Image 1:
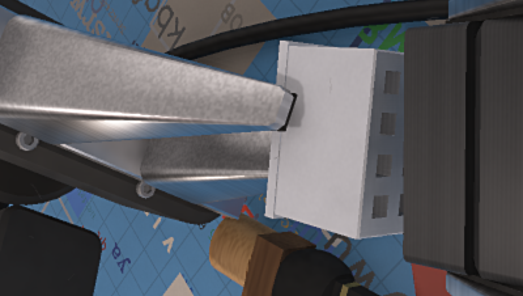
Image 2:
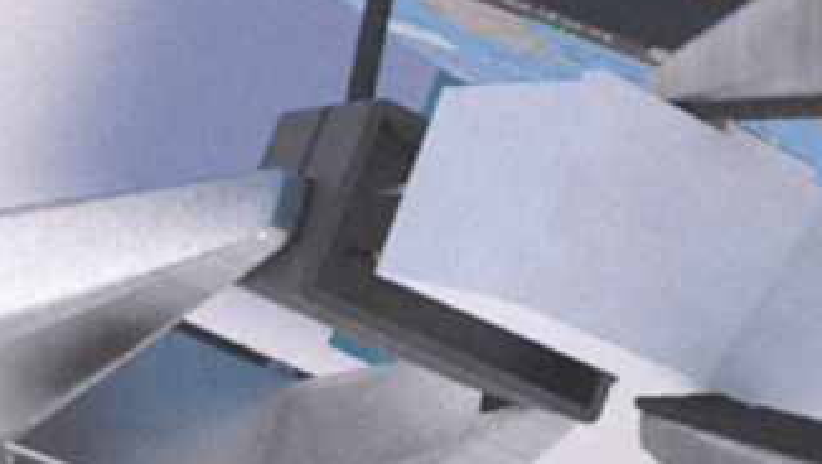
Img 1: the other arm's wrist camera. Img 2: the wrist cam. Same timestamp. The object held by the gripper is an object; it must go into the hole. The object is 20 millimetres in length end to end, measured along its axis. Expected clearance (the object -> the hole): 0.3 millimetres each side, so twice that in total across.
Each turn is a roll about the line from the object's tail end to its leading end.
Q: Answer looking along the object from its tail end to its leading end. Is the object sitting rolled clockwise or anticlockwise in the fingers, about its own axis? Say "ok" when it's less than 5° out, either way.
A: Clockwise
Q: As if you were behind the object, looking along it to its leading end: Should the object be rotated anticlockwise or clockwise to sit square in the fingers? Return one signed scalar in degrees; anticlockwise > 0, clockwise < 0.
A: 21
